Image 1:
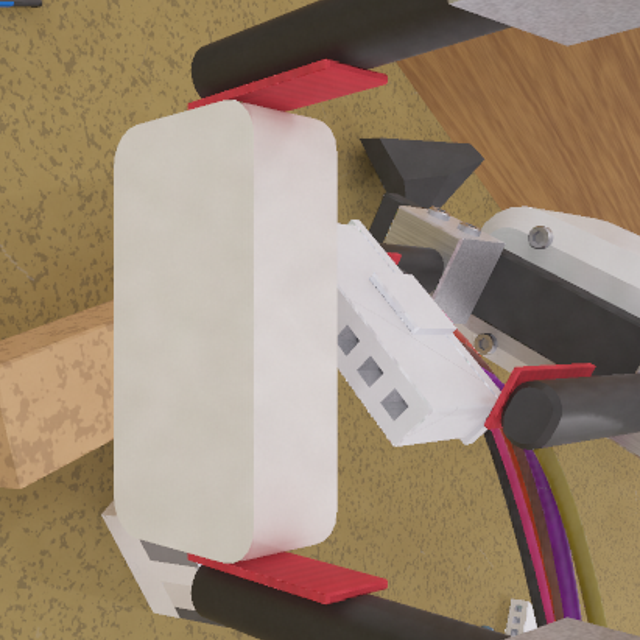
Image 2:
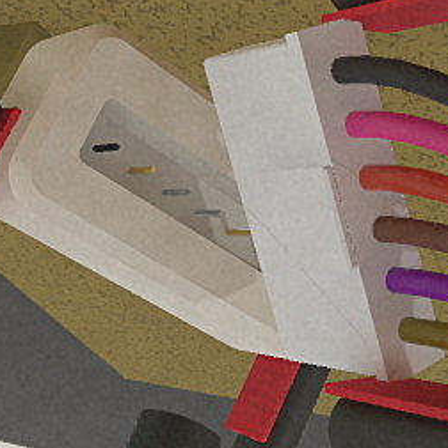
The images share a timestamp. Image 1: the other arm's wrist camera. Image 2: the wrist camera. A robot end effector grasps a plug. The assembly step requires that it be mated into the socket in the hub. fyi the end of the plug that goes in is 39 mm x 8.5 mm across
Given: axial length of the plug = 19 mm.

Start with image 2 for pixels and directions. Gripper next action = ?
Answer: Turn the plug 43° counterclockwise, as seen from its rear end. Then push it straight in.
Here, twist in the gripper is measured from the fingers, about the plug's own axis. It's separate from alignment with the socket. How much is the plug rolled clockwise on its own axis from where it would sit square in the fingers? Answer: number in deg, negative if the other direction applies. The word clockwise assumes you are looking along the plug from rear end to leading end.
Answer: -18
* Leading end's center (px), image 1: (335, 325)
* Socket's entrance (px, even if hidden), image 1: (272, 322)
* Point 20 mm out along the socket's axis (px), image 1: (362, 323)
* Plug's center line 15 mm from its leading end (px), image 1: (396, 325)
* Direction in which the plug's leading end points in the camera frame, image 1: [-0.77, 0.00, -0.63]
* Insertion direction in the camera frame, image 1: [-0.77, 0.00, -0.63]
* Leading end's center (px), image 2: (271, 204)
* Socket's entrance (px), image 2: (210, 202)
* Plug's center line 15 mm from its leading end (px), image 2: (349, 203)
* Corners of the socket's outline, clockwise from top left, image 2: (108, 95), (324, 240), (300, 296), (75, 158)
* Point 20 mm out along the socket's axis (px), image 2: (302, 201)
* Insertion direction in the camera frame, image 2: [-0.62, 0.01, 0.79]
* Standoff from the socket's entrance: 14 mm
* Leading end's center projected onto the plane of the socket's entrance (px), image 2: (211, 204)
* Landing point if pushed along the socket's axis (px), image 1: (272, 324)
